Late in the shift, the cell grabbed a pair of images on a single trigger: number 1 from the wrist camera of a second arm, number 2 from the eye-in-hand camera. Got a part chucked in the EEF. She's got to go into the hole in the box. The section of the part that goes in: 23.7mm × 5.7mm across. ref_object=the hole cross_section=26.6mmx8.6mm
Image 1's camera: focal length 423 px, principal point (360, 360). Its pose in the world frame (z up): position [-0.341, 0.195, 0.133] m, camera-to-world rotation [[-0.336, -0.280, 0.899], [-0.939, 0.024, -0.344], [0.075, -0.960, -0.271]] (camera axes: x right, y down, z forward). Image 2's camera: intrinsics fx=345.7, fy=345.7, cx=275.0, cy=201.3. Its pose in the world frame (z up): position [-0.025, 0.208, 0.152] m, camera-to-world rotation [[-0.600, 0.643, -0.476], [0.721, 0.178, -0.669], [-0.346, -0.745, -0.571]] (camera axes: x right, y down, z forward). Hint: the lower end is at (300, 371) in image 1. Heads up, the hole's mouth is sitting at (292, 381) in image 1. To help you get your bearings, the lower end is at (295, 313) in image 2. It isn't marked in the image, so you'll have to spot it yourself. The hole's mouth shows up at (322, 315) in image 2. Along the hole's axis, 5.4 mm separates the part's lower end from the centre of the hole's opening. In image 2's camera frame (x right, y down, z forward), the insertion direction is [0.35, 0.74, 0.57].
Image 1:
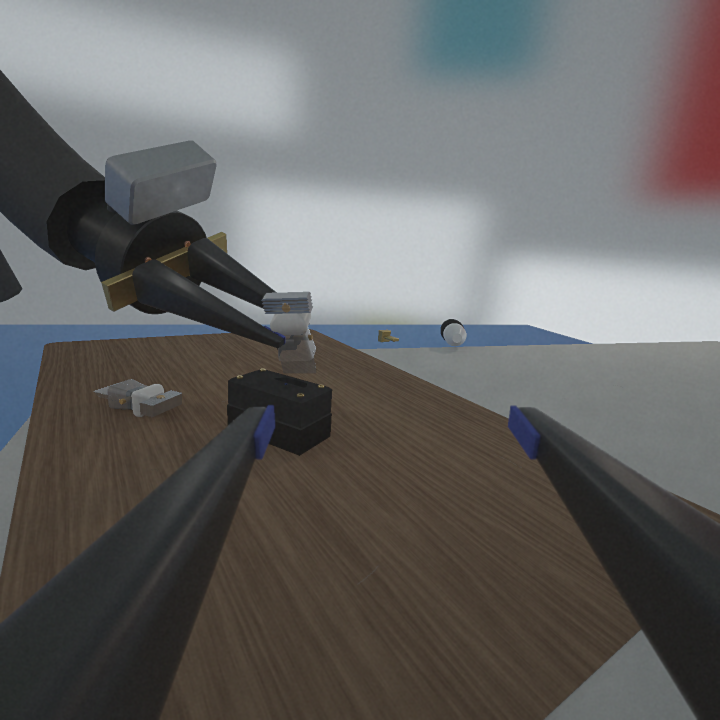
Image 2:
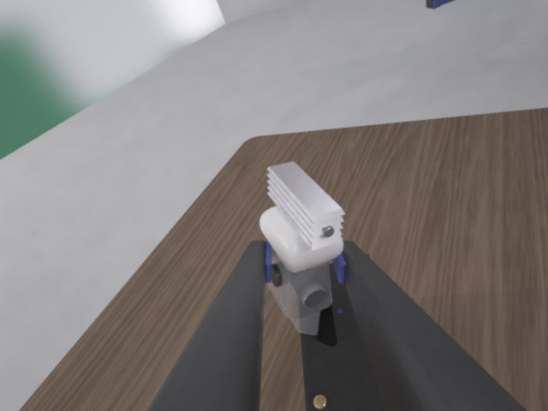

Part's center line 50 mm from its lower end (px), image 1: (288, 306)
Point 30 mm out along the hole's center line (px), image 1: (294, 338)
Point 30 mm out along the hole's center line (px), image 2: (297, 265)
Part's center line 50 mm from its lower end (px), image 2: (301, 208)
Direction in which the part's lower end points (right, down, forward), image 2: [0.00, 0.81, 0.58]
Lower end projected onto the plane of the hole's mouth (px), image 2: (299, 321)
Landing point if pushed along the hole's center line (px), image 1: (300, 378)
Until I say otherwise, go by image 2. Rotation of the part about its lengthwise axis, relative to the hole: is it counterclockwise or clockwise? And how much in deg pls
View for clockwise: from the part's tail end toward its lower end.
Counterclockwise, 25°
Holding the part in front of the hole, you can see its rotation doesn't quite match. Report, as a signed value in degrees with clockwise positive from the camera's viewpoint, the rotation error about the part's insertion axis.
-25 degrees
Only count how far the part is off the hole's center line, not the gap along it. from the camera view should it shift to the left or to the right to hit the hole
to the right
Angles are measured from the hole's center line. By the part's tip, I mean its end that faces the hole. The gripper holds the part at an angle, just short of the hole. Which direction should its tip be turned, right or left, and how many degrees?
Right, 20 degrees
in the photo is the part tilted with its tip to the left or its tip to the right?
left
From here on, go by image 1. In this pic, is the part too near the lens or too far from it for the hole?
Too far
